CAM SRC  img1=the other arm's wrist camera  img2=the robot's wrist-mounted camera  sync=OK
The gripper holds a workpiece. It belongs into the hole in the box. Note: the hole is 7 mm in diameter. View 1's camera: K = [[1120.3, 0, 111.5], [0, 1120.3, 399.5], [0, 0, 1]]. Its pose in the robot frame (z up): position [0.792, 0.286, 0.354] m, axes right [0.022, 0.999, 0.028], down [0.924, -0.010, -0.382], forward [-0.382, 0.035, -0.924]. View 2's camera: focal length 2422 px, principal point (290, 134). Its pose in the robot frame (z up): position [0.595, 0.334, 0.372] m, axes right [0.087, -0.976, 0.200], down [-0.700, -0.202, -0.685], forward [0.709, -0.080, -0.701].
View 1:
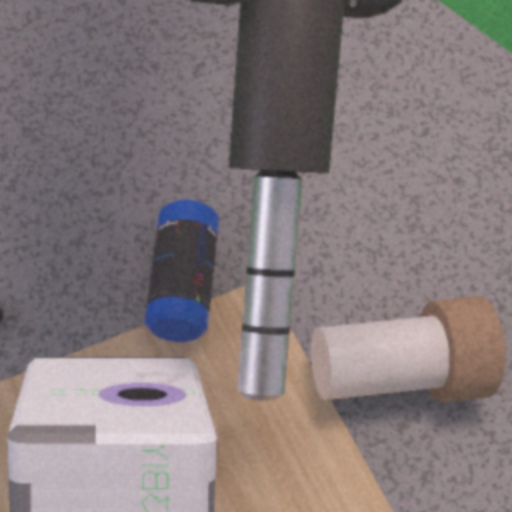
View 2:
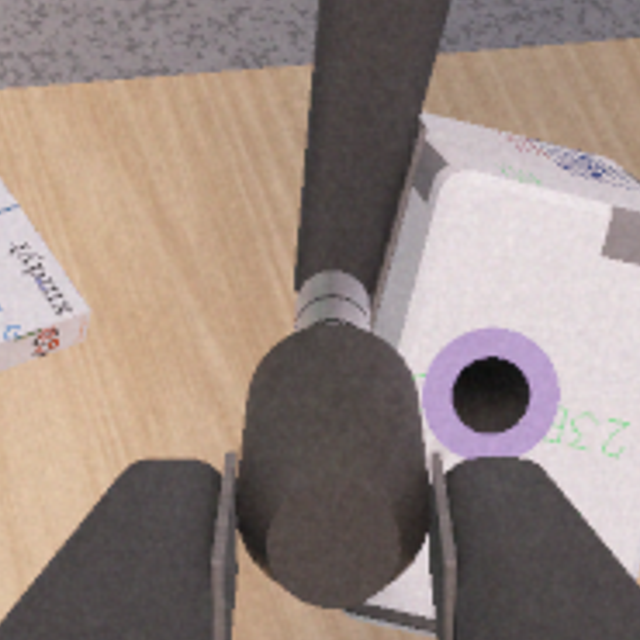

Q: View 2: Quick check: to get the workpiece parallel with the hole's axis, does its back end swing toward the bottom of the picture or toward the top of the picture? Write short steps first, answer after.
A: Tip at (332, 303)
50 mm back along its center line: (333, 497)
If it were straight, that would be at (387, 446)
The difference has a component of 51.3 px toward the bottom of the picture
At about 14.62 px/mm, that's 51.3 / 14.62 = 3.5 mm
Its back end leans asin(3.5 / 50) = 4° that way, so its tip points toward the top of the picture
Answer: up
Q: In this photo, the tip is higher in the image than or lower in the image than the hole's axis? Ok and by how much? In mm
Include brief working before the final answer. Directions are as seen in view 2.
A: Tip at (332, 303), hole at (490, 395)
Gap along the axis ≈ 0.9 mm
Pushed straight in, it lands at (331, 301)
Its miss has a component of 95.7 px toward the top of the picture
Scale that way ≈ 11.18 px/mm
Offset = 95.7 / 11.18 = 8.6 mm
Answer: 8.6 mm higher
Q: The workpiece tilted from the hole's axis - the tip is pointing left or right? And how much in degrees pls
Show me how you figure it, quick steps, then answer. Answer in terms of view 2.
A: Tip at (332, 303)
50 mm back along its center line: (333, 497)
If it were straight, that would be at (387, 446)
The difference has a component of 53.7 px left
At about 14.93 px/mm, that's 53.7 / 14.93 = 3.6 mm
Its back end leans asin(3.6 / 50) = 4° that way, so its tip points right
Answer: 4 degrees right
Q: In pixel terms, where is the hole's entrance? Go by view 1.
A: (142, 394)
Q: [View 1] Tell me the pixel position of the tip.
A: (260, 397)
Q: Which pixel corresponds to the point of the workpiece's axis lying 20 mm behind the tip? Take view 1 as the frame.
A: (272, 248)
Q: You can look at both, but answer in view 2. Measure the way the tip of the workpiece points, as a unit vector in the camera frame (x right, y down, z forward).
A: [0.02, -0.19, 0.98]
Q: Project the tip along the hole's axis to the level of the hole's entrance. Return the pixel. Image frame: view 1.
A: (260, 404)
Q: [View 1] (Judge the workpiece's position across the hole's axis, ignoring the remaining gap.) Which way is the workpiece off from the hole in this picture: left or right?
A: right
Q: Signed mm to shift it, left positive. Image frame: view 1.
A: 16.1 mm
